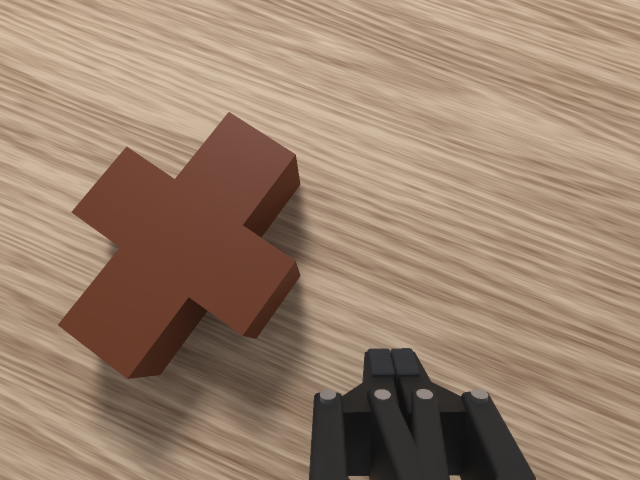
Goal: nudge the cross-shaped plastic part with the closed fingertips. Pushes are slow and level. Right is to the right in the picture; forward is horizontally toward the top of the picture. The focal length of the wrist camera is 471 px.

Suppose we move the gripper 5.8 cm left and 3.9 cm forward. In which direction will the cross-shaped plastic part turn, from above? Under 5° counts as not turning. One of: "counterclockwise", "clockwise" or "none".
none
